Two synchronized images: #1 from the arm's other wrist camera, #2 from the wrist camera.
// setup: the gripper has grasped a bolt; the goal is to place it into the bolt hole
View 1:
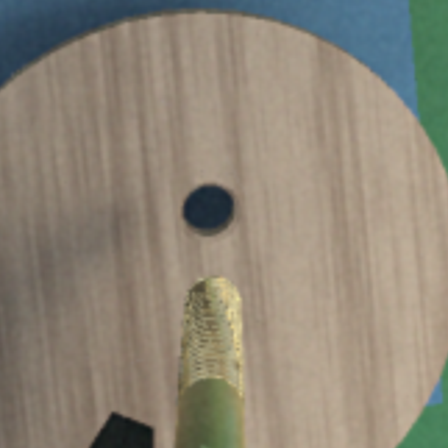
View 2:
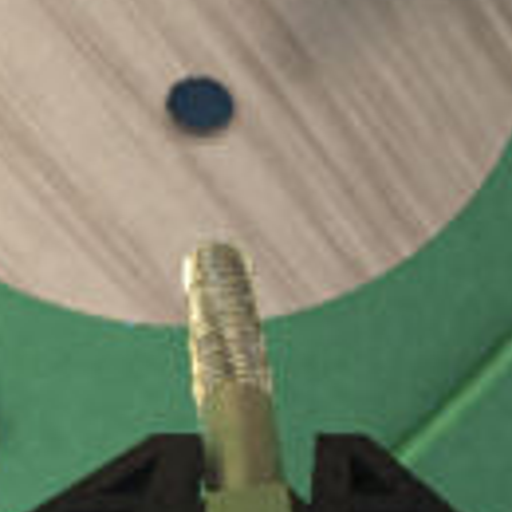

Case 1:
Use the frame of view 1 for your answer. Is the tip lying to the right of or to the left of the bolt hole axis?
left

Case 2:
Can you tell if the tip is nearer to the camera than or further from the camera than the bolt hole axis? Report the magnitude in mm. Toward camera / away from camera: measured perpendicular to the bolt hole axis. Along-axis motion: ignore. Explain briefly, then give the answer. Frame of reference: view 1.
View 1: tip at (212, 302), bolt hole at (209, 212)
View 2: tip at (218, 267), bolt hole at (199, 110)
Let g be the gap along the axis, d the offset away from view 1's camera, and s the offset to the right in view 1
s ≈ -2.6 mm
In view 1 it looks 11.4 mm out along the axis: 0.43 g + 0.9 d + 0.01 s = 11.4
In view 2 it looks 17.2 mm out along the axis: 0.47 g - 0.54 d + 0.7 s = 17.2
Solving: g = 35.5 mm, d = -4.3 mm
So: 4.3 mm nearer

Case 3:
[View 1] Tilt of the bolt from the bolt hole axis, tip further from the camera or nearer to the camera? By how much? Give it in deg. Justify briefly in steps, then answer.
If it were straight, the bolt would be seen about 30° from end-on
It's seen about 25° from end-on
Its tail end leans 30 - 25 = 5° nearer to the camera, so its tip points further from the camera
So: 5° further
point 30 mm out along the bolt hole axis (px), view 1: (232, 305)
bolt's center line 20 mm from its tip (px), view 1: (211, 379)
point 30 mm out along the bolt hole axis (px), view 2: (178, 227)
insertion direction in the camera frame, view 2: [0.00, -0.57, 0.82]
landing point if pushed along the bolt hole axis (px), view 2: (237, 121)
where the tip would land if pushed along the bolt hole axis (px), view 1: (188, 192)

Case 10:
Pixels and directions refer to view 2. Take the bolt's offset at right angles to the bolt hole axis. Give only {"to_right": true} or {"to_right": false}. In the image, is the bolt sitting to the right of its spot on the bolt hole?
{"to_right": true}

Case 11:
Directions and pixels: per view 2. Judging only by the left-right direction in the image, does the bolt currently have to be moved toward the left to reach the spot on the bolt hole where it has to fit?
Yes
